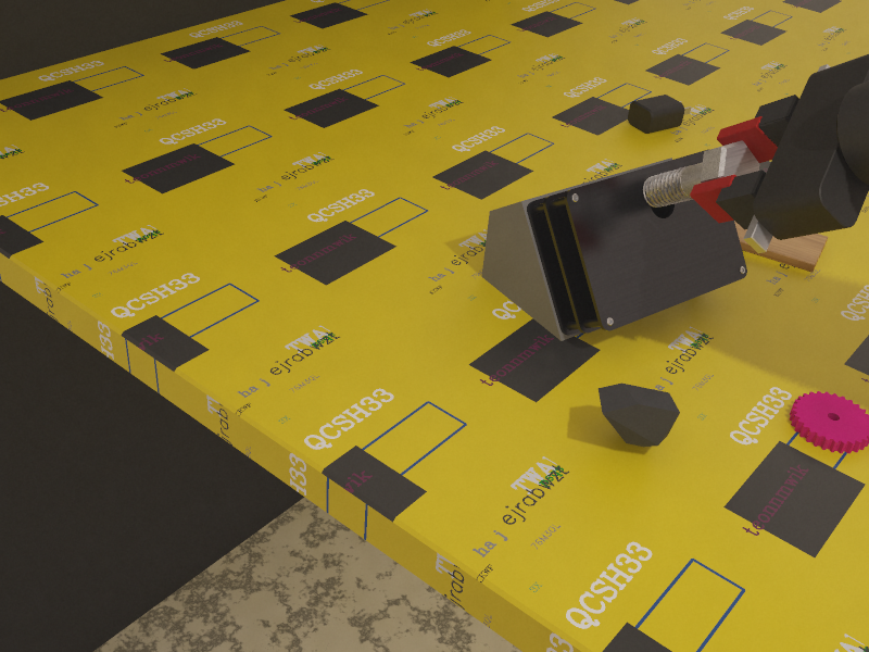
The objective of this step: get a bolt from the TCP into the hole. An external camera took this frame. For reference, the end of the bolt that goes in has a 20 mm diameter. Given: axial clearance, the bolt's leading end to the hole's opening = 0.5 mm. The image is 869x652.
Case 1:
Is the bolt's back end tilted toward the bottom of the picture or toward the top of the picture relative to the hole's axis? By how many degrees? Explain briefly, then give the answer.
Tip at [653, 192]
50 mm back along its center line: [716, 176]
If it were straight, that would be at [713, 175]
The difference has a component of 1.1 px toward the bottom of the picture
At about 1.76 px/mm, that's 1.1 / 1.76 = 0.6 mm
Its back end leans asin(0.6 / 50) = 1° that way, so its tip points toward the top of the picture
Answer: down, 1°
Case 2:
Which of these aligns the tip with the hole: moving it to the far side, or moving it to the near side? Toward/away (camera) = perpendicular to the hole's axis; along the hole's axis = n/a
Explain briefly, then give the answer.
Tip at [653, 192], hole at [662, 201]
Gap along the axis ≈ 0.5 mm
Pushed straight in, it lands at [653, 192]
Its miss has a component of 6.3 px to the near side
Scale that way ≈ 1.21 px/mm
Offset = 6.3 / 1.21 = 5.2 mm
Answer: far side
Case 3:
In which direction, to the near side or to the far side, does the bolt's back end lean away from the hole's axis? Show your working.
Tip at [653, 192]
50 mm back along its center line: [716, 176]
If it were straight, that would be at [713, 175]
The difference has a component of 2.3 px to the far side
At about 1.25 px/mm, that's 2.3 / 1.25 = 1.8 mm
Its back end leans asin(1.8 / 50) = 2° that way, so its tip points to the near side
Answer: far side
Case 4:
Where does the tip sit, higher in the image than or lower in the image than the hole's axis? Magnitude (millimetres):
higher, 7.0 mm
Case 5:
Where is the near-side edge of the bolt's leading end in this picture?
[643, 194]
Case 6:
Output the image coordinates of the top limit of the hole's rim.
[657, 185]
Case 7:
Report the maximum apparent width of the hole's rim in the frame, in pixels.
34 px
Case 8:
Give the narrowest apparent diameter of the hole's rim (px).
25 px
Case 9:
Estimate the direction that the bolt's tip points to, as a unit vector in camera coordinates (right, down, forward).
[-0.53, 0.07, 0.84]
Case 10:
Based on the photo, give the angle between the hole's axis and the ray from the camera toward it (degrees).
44°
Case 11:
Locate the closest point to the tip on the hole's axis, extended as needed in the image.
[662, 201]
